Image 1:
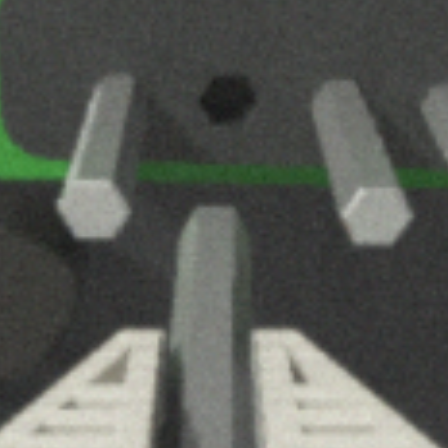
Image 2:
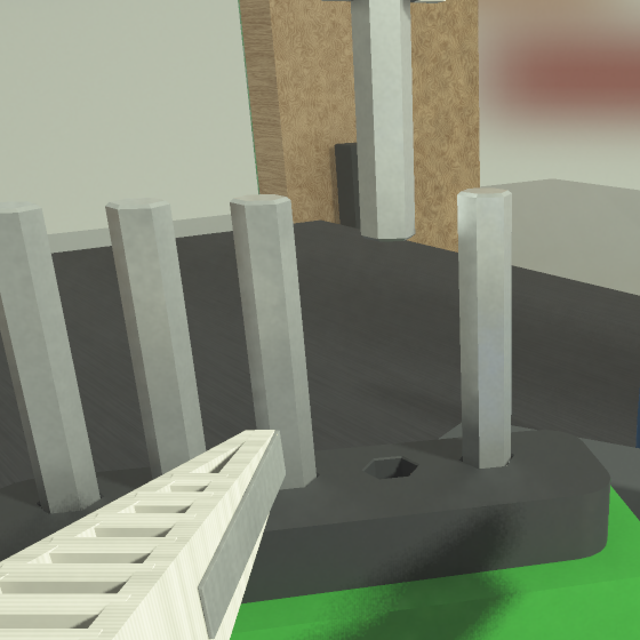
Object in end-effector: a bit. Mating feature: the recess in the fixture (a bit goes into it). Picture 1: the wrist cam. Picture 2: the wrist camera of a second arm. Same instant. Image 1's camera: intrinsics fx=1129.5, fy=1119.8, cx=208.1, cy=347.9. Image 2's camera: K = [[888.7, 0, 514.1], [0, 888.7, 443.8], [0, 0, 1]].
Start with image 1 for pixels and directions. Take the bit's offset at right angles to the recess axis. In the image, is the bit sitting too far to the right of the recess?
No

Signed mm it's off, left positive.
3 mm

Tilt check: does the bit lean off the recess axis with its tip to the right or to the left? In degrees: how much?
Right, 1°

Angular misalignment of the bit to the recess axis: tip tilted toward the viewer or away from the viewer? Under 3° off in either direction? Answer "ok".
ok

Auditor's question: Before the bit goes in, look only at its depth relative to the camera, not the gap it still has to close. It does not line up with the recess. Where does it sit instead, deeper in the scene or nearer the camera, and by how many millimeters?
Deeper in the scene, 6 mm

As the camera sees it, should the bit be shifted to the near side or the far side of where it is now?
the near side
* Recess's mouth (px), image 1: (229, 102)
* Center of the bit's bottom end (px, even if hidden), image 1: (215, 232)
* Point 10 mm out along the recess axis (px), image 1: (230, 122)
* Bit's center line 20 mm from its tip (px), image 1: (213, 300)
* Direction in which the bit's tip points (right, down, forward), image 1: [0.02, -0.49, 0.87]
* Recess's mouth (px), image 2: (390, 467)
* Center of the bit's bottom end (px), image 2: (388, 237)
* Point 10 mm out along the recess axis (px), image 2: (388, 415)
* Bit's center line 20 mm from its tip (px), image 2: (384, 111)
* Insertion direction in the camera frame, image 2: [0.00, 0.92, 0.40]
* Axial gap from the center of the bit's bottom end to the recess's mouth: 40 mm
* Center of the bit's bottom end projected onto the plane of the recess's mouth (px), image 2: (399, 452)
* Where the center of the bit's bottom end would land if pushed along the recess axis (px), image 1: (214, 137)
